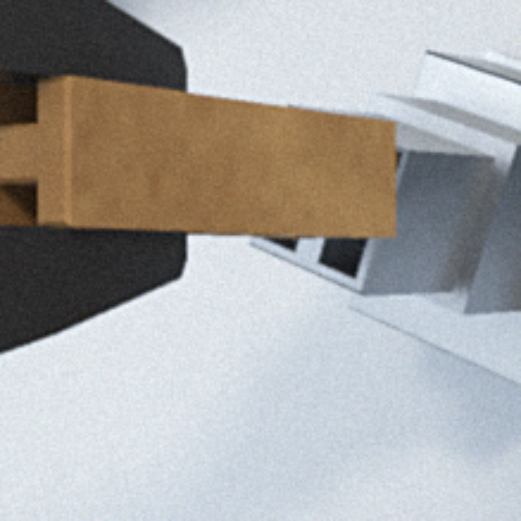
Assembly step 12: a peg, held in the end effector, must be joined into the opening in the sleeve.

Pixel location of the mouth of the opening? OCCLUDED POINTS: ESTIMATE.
[323, 198]
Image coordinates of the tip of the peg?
[349, 181]
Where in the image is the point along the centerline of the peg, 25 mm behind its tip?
[203, 169]
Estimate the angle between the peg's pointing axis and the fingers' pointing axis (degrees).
0
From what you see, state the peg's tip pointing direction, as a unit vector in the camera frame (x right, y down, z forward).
[0.58, 0.00, 0.82]
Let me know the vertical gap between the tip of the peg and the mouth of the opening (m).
0.0018
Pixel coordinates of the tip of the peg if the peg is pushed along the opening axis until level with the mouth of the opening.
[359, 181]
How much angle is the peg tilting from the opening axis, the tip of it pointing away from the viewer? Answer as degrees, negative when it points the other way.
1
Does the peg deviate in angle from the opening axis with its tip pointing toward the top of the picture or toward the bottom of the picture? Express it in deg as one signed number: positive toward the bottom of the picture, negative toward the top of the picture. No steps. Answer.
1
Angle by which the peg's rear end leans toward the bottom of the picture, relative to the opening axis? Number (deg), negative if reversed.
-1
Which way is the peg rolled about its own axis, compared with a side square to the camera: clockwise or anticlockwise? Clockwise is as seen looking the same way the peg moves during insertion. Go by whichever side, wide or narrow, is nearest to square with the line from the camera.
Anticlockwise
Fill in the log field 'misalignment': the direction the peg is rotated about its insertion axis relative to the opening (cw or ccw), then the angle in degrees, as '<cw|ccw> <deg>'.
ccw 20
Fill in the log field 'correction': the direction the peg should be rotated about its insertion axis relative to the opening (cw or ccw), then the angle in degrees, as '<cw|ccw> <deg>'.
cw 20
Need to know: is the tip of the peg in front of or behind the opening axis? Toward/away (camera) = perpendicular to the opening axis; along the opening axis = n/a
In front
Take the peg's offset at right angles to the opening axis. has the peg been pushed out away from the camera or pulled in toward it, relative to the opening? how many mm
pulled in toward the camera, 4.3 mm
